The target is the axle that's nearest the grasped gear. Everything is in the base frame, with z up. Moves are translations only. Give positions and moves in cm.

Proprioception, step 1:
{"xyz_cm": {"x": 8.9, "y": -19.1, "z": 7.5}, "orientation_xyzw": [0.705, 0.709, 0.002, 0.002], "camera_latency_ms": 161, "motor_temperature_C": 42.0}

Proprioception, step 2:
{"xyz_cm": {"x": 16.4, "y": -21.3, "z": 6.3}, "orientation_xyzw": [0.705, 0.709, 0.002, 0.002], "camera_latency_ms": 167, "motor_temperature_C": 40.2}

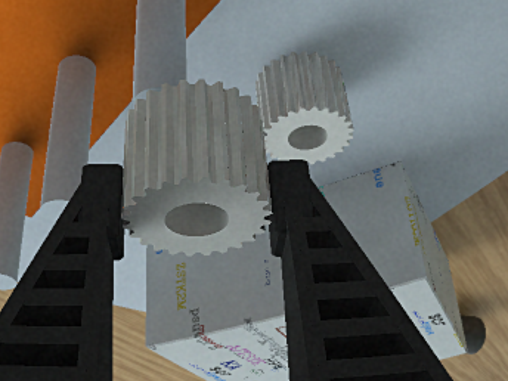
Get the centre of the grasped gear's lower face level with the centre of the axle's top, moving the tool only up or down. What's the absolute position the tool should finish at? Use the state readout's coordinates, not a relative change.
{"x": 16.4, "y": -21.3, "z": 5.8}
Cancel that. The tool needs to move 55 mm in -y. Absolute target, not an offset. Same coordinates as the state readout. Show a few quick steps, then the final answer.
Now at {"x": 16.4, "y": -21.3, "z": 6.3}
Move by {"x": 0.0, "y": -5.5, "z": 0.0}
x: 16.4 + 0.0 = 16.4
y: -21.3 - 5.5 = -26.8
z: 6.3 + 0.0 = 6.3
Answer: {"x": 16.4, "y": -26.8, "z": 6.3}
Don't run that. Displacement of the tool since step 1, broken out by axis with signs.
{"x": 7.5, "y": -2.2, "z": -1.2}
